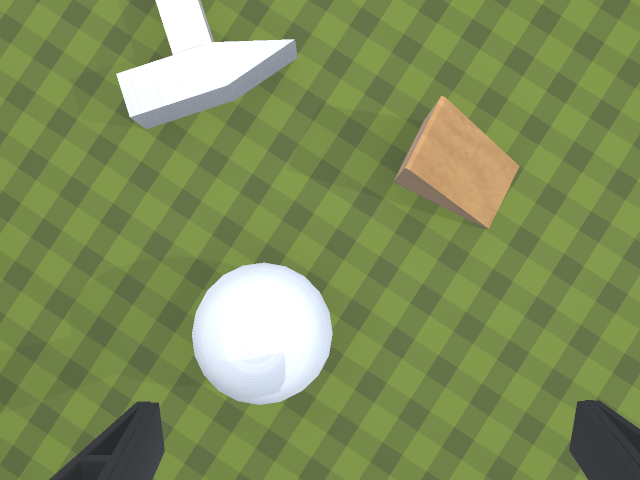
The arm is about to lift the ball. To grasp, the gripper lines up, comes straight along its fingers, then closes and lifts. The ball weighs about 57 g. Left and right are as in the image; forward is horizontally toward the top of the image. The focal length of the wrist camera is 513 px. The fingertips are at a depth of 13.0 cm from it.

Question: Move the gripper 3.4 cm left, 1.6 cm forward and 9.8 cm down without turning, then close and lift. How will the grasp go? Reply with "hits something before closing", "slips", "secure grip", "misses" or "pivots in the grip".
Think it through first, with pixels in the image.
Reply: Open fingertips: (157, 319) and (389, 318)
Their height above the table: 0.9 cm
Way in: clear.
The fingers overlap it by 4.7 cm from their tips.
Width at the pads: 5.6 cm
Once gripped, the pads press on it head-on.
Weight: about 57 g
Center of mass: (263, 332)
The pads can hold that.
Answer: secure grip

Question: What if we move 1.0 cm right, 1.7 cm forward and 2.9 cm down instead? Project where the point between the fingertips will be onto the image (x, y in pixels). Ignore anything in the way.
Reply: (390, 341)

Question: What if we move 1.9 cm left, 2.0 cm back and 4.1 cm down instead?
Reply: (301, 446)
